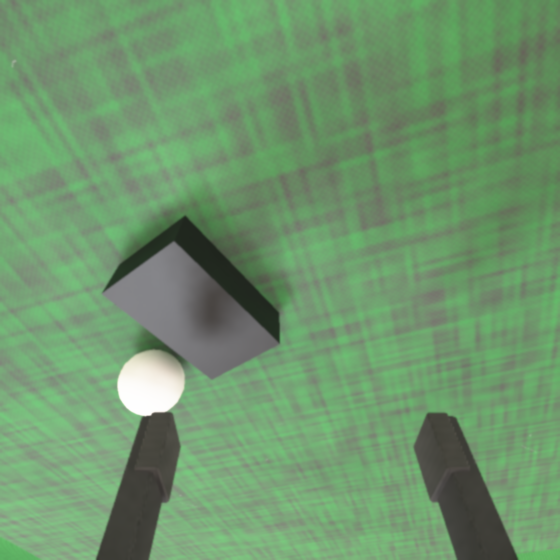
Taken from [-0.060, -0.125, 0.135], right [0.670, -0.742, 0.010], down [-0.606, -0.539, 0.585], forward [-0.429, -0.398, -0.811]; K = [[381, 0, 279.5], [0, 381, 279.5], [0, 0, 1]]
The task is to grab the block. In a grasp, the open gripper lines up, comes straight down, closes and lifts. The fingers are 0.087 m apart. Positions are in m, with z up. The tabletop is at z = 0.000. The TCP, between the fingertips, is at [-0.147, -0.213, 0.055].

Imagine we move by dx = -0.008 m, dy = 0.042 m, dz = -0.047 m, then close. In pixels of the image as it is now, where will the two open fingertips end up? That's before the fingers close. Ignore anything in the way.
[104, 300] and [310, 301]

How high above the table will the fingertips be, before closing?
0.009 m

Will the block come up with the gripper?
Yes

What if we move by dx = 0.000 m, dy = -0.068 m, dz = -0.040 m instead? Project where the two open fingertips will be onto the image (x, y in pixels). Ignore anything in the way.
[305, 409] and [473, 410]
